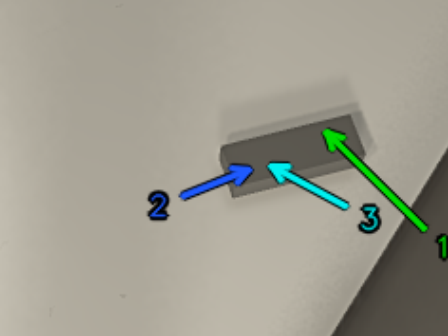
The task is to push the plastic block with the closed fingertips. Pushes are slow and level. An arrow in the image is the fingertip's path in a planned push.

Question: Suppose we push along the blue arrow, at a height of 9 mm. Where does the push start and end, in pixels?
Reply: From (183, 195) to (248, 169)

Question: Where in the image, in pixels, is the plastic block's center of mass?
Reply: (291, 156)

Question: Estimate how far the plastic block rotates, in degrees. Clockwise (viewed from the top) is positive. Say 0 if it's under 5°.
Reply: 0
